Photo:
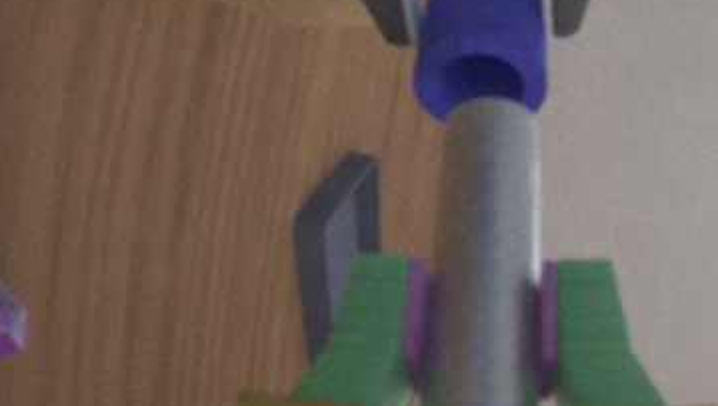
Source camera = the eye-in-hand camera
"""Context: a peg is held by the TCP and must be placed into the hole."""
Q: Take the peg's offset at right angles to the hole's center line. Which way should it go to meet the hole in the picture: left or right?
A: Left
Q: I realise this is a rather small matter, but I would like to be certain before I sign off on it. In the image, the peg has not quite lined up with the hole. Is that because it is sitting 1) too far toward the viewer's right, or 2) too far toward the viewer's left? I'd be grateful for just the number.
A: 1
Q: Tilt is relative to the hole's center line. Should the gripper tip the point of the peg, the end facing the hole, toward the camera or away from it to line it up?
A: Away from it
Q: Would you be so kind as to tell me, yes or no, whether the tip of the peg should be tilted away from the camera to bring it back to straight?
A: Yes
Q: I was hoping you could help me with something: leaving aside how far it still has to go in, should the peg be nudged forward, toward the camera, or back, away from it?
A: back
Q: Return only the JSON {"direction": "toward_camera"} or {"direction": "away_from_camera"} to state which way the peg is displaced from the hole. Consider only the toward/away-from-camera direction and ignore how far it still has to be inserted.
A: {"direction": "toward_camera"}
